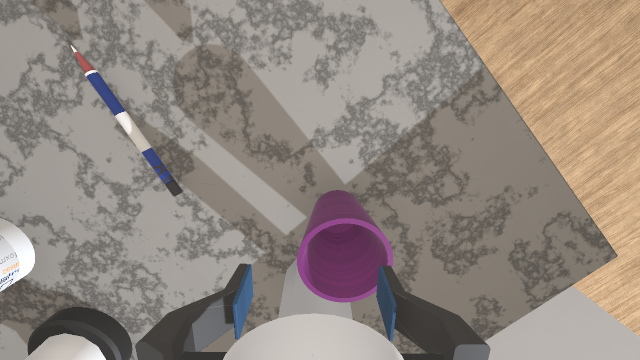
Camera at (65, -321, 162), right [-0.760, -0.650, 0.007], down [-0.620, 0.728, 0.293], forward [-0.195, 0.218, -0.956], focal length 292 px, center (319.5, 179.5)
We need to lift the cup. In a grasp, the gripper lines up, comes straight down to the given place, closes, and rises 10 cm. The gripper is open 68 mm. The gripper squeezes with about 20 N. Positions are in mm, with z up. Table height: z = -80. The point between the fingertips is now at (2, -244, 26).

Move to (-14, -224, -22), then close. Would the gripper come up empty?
Yes.

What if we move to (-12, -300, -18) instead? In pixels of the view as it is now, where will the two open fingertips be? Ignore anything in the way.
(334, 194) and (437, 195)

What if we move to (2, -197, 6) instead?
(215, 308) and (320, 309)

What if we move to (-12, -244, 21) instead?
(274, 287) and (392, 288)

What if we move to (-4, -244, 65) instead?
(243, 344) and (404, 345)
